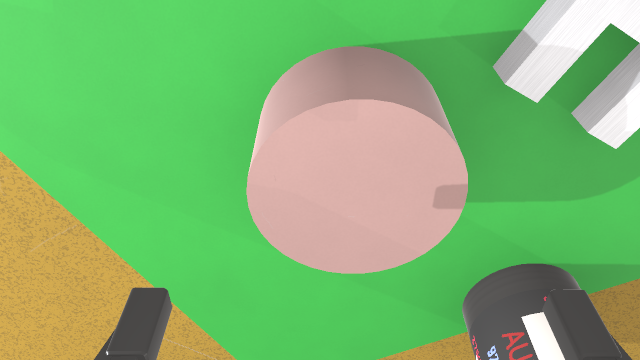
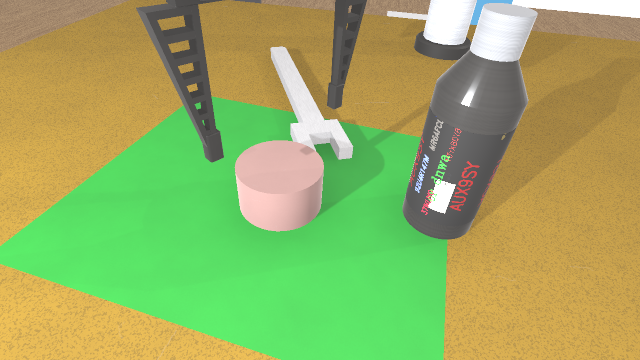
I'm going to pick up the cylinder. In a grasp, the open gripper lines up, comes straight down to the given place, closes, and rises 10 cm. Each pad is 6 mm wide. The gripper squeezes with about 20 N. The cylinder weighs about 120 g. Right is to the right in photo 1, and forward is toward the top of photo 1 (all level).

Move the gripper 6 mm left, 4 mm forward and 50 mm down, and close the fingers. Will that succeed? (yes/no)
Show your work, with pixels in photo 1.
Open fingertips: [187, 171] and [474, 172]
Their height above the table: 23 mm
Way in: clear.
The fingers overlap it by 15 mm from their tips.
Width at the pads: 67 mm
Once gripped, the pads press on it head-on.
Weight: about 120 g
Center of mass: [353, 163], 1 mm horizontally from the middle of where it's gripped
The pads can hold that.
Answer: yes

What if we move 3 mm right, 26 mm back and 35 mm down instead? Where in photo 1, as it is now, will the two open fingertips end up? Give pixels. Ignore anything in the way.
[217, 265] and [494, 266]
